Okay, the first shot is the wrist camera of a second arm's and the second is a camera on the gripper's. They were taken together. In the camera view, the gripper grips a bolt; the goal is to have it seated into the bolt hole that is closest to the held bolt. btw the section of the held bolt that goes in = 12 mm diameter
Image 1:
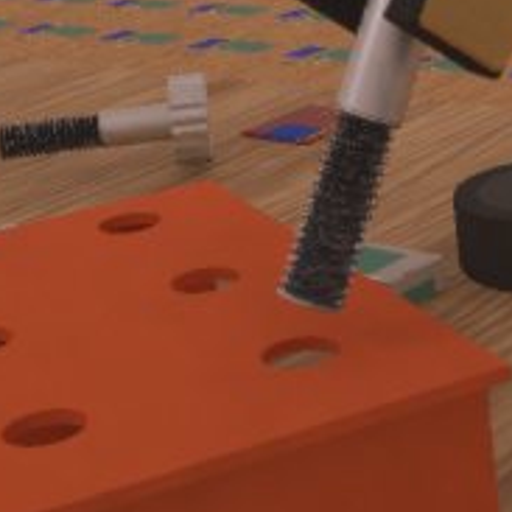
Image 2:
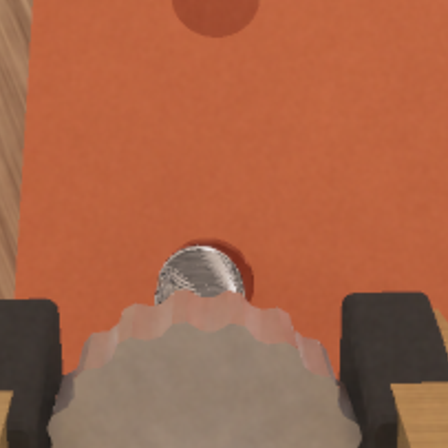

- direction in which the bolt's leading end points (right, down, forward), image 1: [-0.30, 0.95, 0.02]
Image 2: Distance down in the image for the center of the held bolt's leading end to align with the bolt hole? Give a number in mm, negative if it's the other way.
-2
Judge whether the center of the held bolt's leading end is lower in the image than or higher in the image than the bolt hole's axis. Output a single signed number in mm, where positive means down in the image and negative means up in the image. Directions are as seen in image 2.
+2
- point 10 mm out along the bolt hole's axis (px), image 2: (208, 268)
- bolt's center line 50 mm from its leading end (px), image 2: (202, 415)
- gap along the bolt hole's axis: 9 mm
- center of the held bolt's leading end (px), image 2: (199, 287)
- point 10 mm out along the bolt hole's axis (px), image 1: (293, 296)
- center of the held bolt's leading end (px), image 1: (309, 303)
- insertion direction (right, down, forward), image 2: [-0.01, 0.22, 0.97]
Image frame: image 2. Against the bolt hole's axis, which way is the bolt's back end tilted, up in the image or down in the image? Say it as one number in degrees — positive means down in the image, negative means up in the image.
+27
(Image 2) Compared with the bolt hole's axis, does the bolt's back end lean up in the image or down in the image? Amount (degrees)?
down, 27°
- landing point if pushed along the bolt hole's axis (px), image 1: (315, 350)
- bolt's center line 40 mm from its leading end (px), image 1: (381, 73)
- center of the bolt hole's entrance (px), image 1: (300, 352)
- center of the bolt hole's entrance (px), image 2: (207, 283)
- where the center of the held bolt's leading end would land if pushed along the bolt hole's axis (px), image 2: (199, 299)
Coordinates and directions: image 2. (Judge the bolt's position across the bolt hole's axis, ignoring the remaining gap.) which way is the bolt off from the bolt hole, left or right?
left
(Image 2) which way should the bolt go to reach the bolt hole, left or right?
right
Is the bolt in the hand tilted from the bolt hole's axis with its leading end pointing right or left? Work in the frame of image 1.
left
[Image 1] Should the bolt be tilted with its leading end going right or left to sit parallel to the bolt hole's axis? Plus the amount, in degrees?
right, 24°
